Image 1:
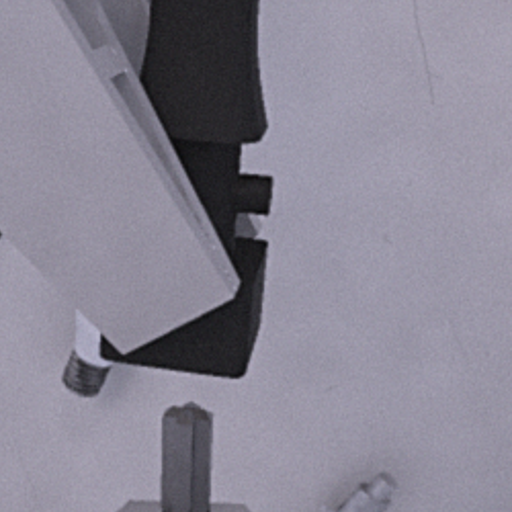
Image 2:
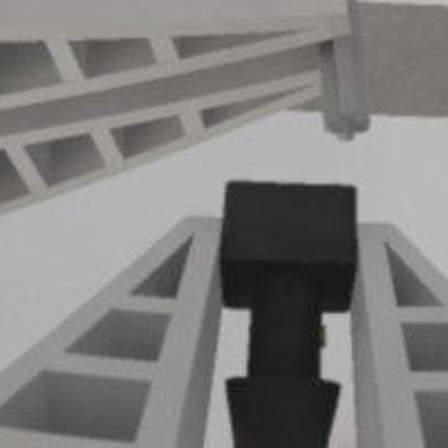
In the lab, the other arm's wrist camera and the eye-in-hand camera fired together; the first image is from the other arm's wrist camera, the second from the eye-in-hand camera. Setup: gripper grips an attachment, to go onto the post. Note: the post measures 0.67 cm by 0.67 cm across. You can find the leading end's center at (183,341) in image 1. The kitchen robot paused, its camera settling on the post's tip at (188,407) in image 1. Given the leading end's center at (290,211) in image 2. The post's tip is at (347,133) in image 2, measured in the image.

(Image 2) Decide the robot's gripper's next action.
Tilt the attachment's tail end 4 degrees to the right and 3 degrees nearer to the camera, pivoting on its leading end. Move the attachment 9 mm to the right. Then slide it straight on.
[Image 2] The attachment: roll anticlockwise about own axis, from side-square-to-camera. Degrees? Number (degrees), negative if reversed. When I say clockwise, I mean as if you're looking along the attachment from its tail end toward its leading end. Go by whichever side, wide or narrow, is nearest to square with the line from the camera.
0
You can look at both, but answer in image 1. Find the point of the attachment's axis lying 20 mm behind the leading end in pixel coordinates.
(194,187)
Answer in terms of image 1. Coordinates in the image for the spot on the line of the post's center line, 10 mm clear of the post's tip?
(190,339)
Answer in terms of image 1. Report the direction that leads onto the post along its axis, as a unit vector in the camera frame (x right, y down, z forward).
[-0.02, 1.00, 0.07]
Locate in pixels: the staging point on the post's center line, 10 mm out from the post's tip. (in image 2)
(352,190)
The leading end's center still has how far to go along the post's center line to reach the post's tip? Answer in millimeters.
13 mm
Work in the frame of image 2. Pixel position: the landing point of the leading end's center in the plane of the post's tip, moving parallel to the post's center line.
(287,137)
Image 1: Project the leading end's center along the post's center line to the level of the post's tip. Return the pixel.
(181,434)
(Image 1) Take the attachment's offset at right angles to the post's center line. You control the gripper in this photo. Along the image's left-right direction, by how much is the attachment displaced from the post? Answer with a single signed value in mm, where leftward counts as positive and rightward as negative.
+1 mm
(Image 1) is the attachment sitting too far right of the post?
no
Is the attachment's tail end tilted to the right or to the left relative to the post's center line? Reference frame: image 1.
Right
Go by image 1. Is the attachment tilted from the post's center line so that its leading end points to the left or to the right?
Left
